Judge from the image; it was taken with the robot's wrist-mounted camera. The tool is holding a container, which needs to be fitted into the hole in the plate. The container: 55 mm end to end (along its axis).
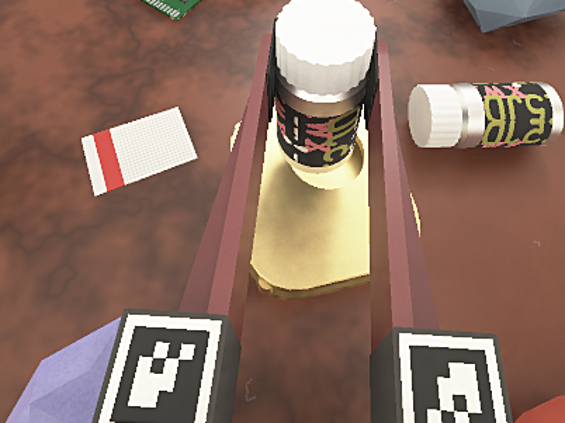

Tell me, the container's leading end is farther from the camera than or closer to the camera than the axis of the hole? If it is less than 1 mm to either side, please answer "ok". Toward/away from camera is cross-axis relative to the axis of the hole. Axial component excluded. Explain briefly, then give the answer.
Lower end at [315, 140], hole at [326, 151]
Gap along the axis ≈ 12.4 mm
Pushed straight in, it lands at [311, 158]
Its miss has a component of 10.8 px closer to the camera
Scale that way ≈ 2.53 px/mm
Offset = 10.8 / 2.53 = 4.3 mm
=> Closer
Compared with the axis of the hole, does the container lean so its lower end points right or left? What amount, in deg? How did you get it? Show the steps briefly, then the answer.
Lower end at [315, 140]
50 mm back along its center line: [324, 40]
If it were straight, that would be at [342, 42]
The difference has a component of 17.5 px left
At about 3.99 px/mm, that's 17.5 / 3.99 = 4.4 mm
Its top leans asin(4.4 / 50) = 5° that way, so its lower end points right
=> Right, 5°
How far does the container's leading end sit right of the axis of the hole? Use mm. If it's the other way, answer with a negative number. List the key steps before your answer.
Lower end at [315, 140], hole at [326, 151]
Gap along the axis ≈ 12.4 mm
Pushed straight in, it lands at [311, 158]
Its miss has a component of 12.9 px left
Scale that way ≈ 2.83 px/mm
Offset = 12.9 / 2.83 = 4.6 mm
=> -4.6
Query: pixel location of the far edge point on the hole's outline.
[335, 119]
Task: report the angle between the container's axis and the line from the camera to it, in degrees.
30°
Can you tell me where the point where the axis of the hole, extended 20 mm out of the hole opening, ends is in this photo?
[335, 122]
